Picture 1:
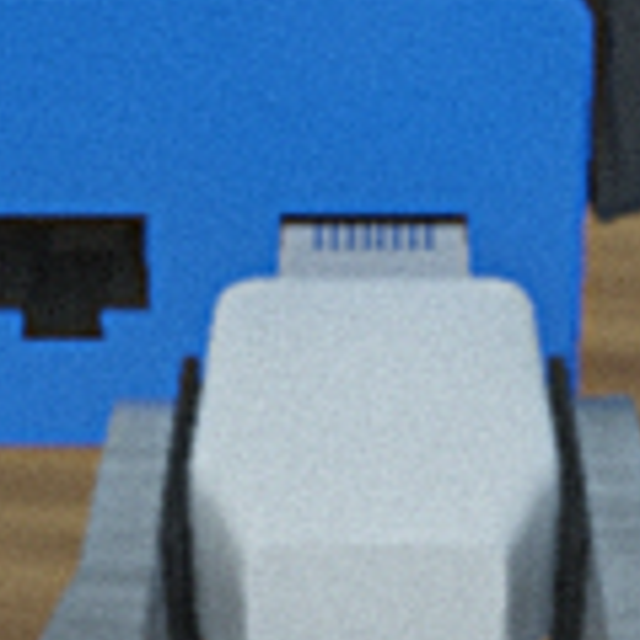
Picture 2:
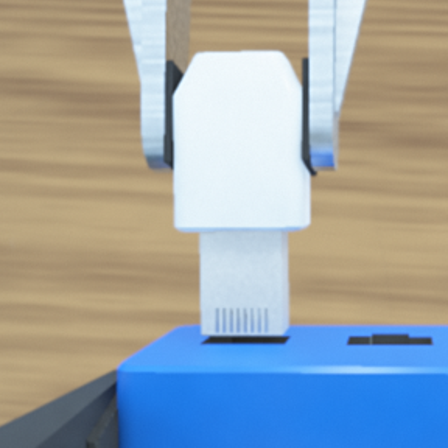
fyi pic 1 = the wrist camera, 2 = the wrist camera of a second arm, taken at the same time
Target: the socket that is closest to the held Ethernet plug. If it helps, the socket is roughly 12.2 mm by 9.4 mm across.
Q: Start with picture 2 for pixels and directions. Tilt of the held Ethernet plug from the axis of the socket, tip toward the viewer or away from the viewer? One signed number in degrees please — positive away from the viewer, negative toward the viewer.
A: 0

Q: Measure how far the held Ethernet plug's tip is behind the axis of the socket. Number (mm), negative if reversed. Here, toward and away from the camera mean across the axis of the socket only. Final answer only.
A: 0
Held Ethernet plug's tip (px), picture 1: [373, 271]
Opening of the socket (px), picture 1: [373, 263]
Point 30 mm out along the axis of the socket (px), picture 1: [374, 503]
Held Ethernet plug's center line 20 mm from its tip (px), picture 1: [374, 420]
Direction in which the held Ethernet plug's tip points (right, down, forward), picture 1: [-0.04, -0.39, 0.92]
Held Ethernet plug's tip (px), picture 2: [246, 332]
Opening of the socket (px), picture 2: [246, 340]
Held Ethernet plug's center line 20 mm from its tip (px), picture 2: [244, 194]
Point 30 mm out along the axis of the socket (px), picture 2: [243, 132]
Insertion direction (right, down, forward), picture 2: [0.01, 1.00, 0.03]
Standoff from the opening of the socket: 1 mm
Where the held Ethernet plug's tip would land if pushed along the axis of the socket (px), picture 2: [246, 340]
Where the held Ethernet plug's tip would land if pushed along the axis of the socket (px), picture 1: [373, 263]

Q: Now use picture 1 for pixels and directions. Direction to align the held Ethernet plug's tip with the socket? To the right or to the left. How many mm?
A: 0 mm
